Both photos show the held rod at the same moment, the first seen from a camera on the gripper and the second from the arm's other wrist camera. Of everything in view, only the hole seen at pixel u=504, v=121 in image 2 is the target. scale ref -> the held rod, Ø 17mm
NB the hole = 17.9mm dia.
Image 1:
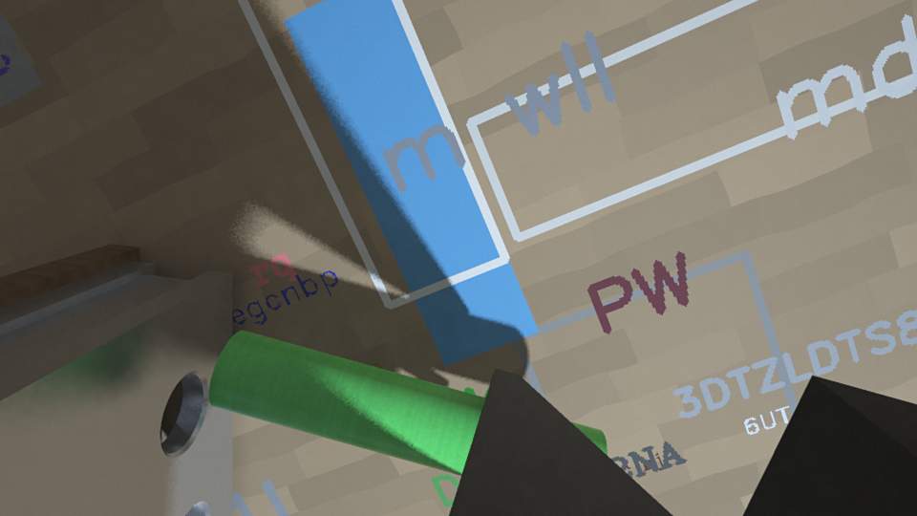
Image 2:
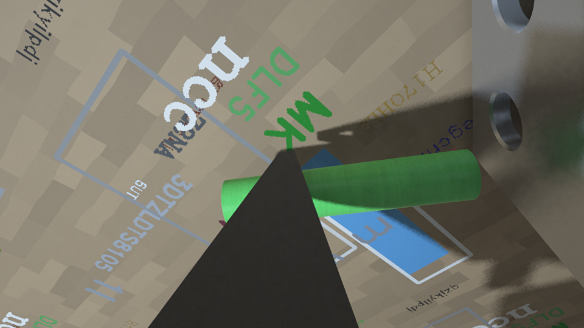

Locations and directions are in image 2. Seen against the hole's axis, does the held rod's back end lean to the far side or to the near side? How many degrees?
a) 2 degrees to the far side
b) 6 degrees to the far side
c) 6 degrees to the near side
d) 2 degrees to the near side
c

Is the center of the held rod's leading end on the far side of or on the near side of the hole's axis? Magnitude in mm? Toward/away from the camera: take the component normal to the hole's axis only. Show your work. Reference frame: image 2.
Image 2: tip at (468, 174), hole at (504, 121)
Image 1: tip at (230, 367), hole at (186, 413)
Let g be the gap along the axis, d the offset away from image 2's camera, and s the offset downward in image 2
s ≈ 14.0 mm
In image 2 it looks 13.6 mm out along the axis: 0.92 g + 0.4 d - 0.02 s = 13.6
In image 1 it looks -10.5 mm across the axis (down is positive): -0.96 d - 0.29 s = -10.5
Solving: g = 12.2 mm, d = 6.7 mm
Final answer: Far side, 6.7 mm

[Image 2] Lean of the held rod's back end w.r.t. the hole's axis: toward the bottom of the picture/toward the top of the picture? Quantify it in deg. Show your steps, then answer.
Tip at (468, 174)
50 mm back along its center line: (319, 192)
If it were straight, that would be at (323, 207)
The difference has a component of 16.2 px toward the top of the picture
At about 2.84 px/mm, that's 16.2 / 2.84 = 5.7 mm
Its back end leans asin(5.7 / 50) = 7° that way, so its tip points toward the bottom of the picture
Final answer: Up, 7 degrees

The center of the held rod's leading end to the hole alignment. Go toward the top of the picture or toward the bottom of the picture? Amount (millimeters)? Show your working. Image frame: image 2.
Tip at (468, 174), hole at (504, 121)
Gap along the axis ≈ 12.3 mm
Pushed straight in, it lands at (507, 165)
Its miss has a component of 44.0 px toward the bottom of the picture
Scale that way ≈ 3.14 px/mm
Offset = 44.0 / 3.14 = 14.0 mm
Final answer: Up, 14.0 mm

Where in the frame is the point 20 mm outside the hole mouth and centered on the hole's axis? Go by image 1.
(269, 424)

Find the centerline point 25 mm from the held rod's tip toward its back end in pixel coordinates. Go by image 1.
(339, 398)

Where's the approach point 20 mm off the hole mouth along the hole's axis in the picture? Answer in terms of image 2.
(438, 137)

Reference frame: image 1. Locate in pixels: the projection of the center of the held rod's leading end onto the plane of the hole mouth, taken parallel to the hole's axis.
(175, 360)
